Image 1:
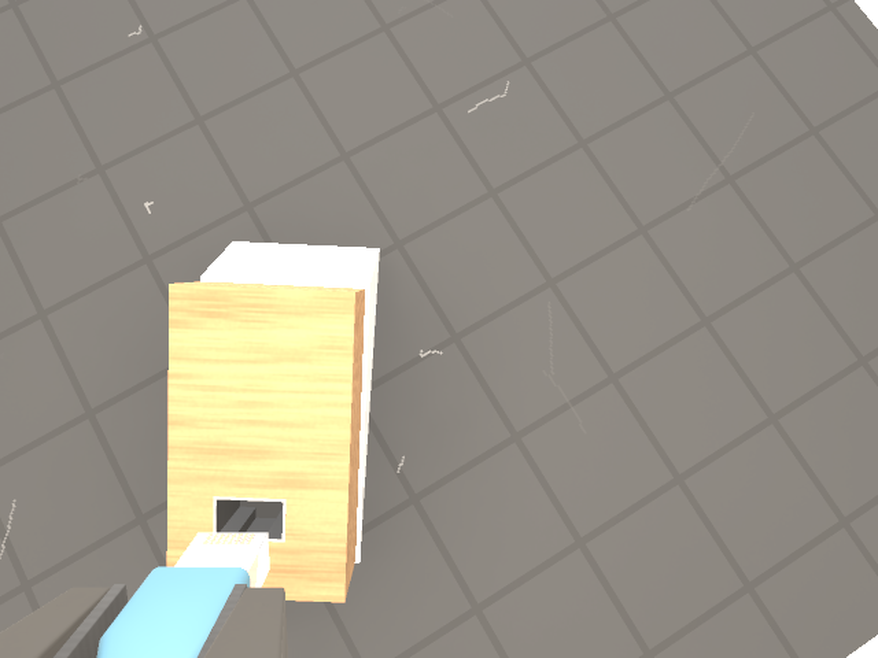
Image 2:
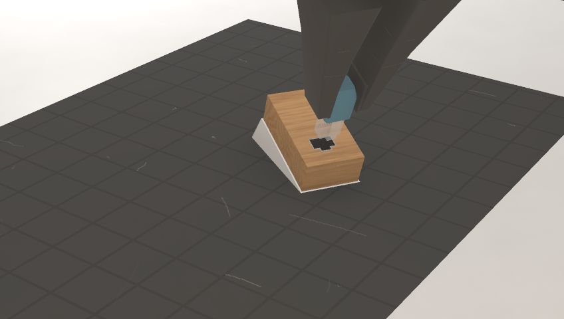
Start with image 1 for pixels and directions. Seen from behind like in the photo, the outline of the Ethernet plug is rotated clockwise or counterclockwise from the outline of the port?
counterclockwise
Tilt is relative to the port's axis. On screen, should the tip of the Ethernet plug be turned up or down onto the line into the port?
down
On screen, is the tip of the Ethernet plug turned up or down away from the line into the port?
up
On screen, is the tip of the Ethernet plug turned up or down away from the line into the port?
up
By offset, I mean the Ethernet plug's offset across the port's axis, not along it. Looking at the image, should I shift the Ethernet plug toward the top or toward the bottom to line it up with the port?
Shift it toward the top of the image.
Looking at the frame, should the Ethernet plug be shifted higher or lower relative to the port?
Higher
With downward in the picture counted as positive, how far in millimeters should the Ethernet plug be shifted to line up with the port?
-1.8 mm
